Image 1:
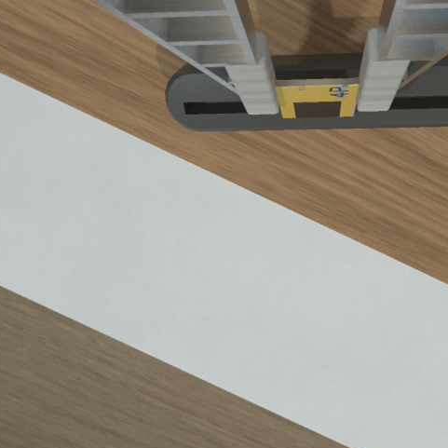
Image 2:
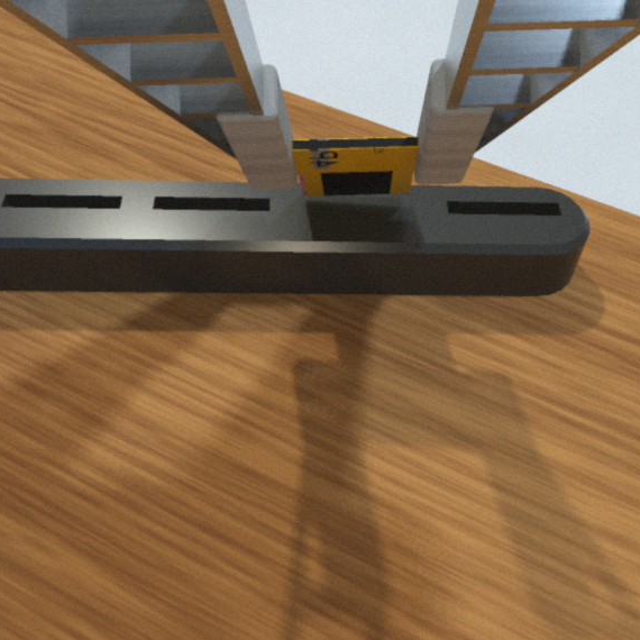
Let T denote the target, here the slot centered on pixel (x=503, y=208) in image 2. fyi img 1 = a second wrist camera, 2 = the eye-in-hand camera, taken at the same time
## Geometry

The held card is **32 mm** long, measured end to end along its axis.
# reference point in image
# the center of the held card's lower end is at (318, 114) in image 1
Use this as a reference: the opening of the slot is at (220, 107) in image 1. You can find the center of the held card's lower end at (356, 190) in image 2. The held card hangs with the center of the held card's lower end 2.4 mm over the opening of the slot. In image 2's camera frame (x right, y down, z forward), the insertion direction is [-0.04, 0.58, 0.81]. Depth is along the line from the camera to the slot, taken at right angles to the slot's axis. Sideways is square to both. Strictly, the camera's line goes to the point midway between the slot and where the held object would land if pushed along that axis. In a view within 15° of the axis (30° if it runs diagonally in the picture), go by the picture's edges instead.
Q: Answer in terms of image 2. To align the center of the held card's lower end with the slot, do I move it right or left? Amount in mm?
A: right, 34.1 mm
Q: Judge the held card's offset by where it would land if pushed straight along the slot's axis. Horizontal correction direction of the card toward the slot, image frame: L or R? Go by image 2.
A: R
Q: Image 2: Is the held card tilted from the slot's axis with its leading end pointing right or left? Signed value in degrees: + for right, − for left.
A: -2.5
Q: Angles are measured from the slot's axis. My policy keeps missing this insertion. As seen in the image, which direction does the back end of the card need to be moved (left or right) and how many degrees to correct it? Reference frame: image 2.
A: Left, 2.5 degrees
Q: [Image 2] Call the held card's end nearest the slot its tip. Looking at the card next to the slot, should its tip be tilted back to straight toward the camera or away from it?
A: Its tip should be tilted back toward the camera.
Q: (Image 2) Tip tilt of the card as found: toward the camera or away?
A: As found, the tip is tilted 34.6° away from the camera.
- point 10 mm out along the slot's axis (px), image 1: (214, 117)
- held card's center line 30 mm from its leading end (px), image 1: (317, 84)
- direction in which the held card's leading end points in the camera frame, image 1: [0.03, 0.02, 1.00]
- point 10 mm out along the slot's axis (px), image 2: (513, 173)
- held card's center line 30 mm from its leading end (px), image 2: (355, 146)
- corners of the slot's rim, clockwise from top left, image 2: (446, 201), (558, 202), (561, 215), (448, 213)
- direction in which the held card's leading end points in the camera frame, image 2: [0.03, 0.02, 1.00]
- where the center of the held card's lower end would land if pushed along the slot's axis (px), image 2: (355, 198)
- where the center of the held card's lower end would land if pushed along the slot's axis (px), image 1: (318, 112)
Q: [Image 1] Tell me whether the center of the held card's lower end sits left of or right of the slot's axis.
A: right
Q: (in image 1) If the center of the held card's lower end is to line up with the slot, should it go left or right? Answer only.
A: left
